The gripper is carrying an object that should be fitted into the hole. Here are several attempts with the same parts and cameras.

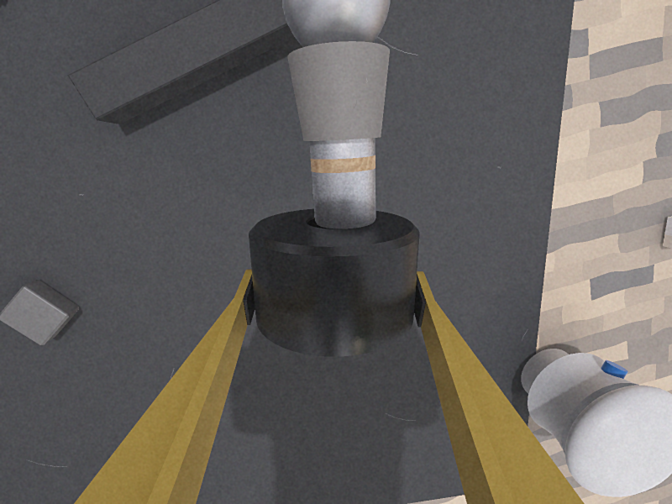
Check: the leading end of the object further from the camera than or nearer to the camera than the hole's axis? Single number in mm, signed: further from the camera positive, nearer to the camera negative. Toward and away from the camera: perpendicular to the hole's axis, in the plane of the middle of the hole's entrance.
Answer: -3

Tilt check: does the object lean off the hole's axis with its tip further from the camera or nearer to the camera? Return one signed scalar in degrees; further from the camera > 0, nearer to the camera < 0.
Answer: 0

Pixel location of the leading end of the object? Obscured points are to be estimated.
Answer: (345, 221)

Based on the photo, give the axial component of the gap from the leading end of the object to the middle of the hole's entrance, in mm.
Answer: 1 mm

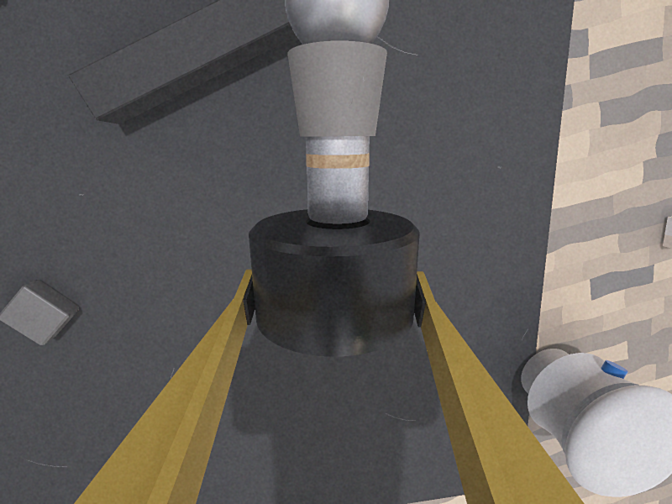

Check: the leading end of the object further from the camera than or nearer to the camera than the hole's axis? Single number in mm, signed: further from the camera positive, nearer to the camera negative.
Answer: 0

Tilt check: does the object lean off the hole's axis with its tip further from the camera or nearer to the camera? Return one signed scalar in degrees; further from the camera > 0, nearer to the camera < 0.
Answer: 0

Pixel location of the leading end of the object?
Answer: (337, 217)

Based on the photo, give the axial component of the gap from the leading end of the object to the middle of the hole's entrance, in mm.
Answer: 1 mm

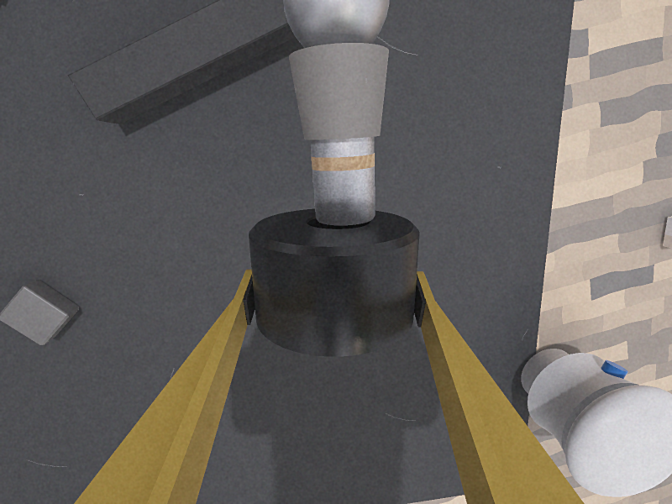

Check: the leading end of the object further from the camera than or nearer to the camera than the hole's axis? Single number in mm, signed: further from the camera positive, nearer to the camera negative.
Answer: 0

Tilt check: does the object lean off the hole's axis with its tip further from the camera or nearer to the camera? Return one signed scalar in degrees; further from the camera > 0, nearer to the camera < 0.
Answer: +1

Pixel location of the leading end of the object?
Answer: (345, 217)

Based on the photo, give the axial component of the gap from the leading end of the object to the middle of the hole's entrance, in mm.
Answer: 1 mm

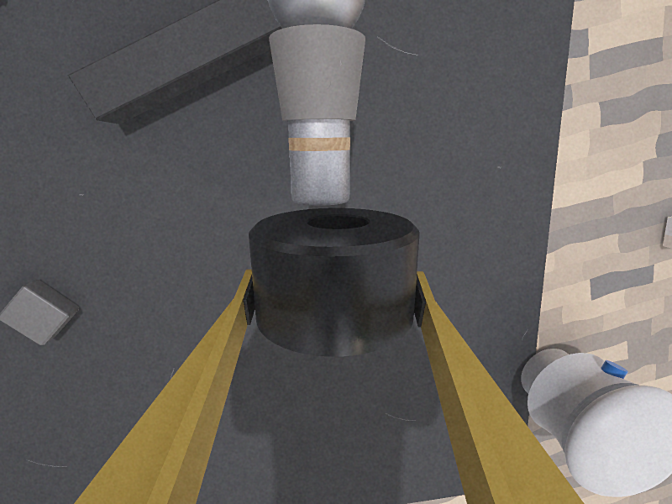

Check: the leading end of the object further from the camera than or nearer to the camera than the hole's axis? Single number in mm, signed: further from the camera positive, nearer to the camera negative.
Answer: +4

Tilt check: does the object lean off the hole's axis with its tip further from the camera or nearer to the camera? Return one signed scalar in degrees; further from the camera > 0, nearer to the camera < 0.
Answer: 0

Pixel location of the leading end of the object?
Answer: (320, 200)

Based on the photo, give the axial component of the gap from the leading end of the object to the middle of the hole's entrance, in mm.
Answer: 5 mm

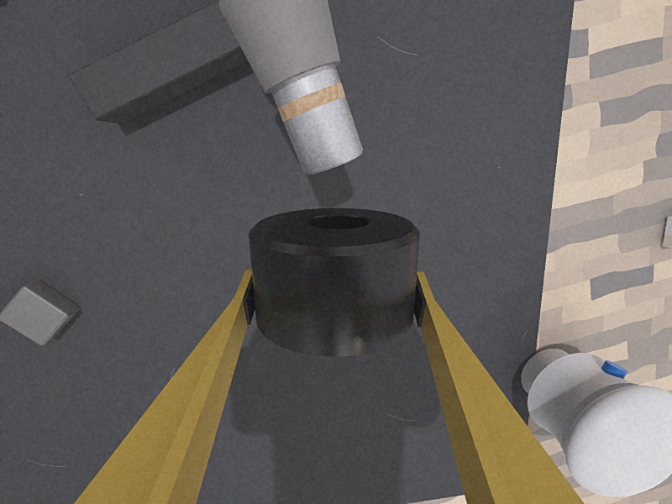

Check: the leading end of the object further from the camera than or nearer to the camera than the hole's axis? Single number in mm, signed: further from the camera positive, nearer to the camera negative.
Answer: -1

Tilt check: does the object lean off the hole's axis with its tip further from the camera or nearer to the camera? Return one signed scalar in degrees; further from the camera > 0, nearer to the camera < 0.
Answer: +4

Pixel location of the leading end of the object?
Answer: (333, 163)

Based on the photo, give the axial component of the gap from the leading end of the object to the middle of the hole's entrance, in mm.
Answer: 17 mm

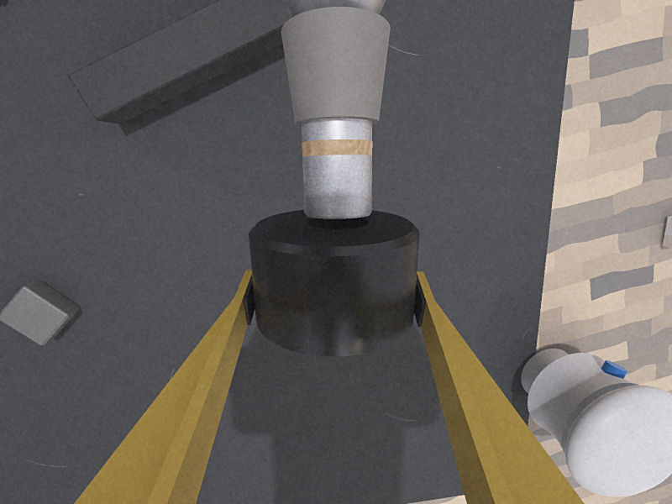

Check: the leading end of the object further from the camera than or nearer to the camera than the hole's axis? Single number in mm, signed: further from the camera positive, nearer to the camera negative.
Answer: -11

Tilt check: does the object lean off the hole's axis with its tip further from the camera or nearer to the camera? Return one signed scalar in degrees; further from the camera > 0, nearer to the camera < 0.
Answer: -5

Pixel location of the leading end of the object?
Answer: (338, 214)

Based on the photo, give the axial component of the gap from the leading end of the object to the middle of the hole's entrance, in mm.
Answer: 4 mm

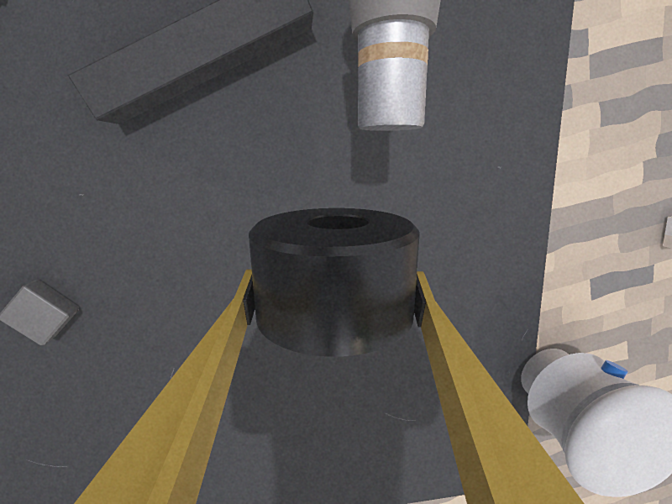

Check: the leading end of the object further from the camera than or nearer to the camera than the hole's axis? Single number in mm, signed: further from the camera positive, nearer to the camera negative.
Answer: -1

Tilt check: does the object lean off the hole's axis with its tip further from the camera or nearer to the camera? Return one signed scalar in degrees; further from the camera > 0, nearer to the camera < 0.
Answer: -4

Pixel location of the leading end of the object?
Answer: (390, 127)

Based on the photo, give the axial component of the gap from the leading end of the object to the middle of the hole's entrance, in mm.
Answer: 26 mm

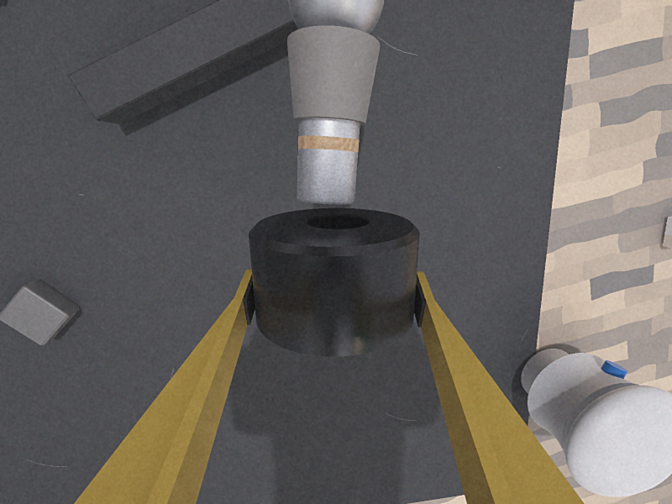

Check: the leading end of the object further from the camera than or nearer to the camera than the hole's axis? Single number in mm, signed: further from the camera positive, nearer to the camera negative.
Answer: +4

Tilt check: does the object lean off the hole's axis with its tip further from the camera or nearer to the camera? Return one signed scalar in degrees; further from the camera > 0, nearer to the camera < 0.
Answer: -4

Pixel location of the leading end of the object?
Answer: (325, 201)

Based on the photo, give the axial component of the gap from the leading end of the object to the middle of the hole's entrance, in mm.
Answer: 5 mm
